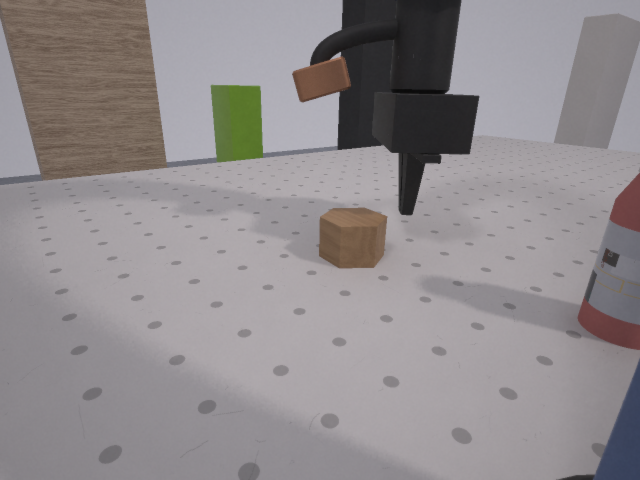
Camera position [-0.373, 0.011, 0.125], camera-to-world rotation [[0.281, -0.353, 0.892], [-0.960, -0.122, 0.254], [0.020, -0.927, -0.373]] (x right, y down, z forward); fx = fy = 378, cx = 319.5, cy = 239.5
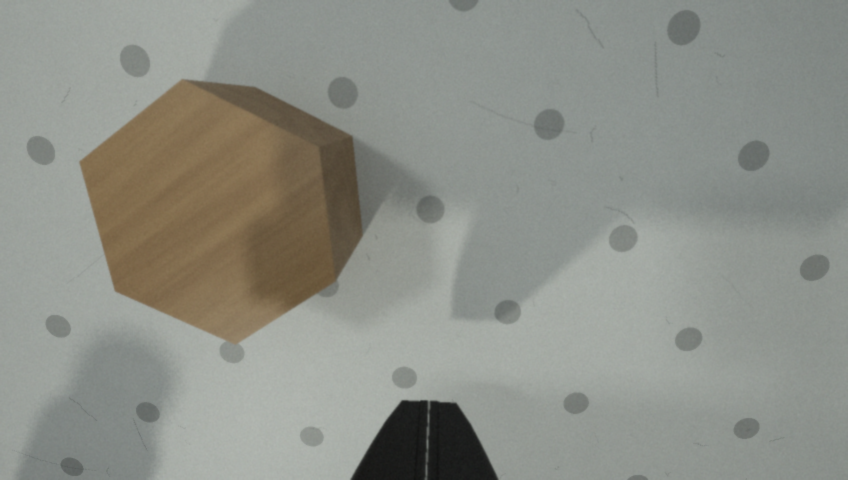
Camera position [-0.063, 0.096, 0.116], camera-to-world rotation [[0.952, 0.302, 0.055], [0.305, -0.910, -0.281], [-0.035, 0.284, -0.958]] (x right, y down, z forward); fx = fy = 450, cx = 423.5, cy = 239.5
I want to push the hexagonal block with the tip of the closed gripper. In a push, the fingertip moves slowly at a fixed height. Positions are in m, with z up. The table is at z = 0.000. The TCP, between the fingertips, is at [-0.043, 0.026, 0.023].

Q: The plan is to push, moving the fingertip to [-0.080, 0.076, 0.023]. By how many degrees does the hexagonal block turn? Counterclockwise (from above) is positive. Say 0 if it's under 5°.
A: 38

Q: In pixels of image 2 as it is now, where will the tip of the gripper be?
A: [333, 179]

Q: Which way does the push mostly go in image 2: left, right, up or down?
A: up

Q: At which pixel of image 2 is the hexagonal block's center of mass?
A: [246, 205]

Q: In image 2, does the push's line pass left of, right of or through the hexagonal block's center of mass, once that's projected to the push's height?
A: Right of it

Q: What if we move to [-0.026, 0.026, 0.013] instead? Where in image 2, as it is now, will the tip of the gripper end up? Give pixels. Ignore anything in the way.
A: [490, 411]

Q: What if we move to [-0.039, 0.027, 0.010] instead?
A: [446, 390]

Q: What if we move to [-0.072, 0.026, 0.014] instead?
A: [324, 363]
